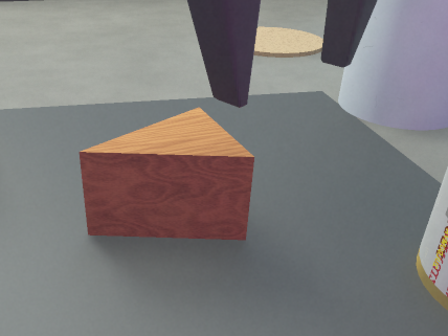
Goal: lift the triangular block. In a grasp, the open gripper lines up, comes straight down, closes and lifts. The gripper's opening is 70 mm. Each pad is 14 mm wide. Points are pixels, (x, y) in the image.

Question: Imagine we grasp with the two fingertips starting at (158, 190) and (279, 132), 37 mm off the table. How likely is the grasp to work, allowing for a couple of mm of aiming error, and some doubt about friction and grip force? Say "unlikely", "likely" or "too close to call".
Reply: too close to call
